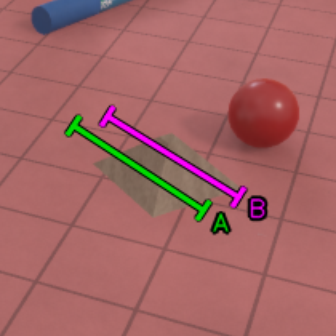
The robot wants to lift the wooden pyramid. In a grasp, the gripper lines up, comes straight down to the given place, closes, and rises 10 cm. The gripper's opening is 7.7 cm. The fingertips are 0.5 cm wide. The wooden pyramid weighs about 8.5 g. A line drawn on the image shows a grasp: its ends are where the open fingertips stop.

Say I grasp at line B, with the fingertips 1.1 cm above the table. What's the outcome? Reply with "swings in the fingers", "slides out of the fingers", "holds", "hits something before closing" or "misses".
slides out of the fingers
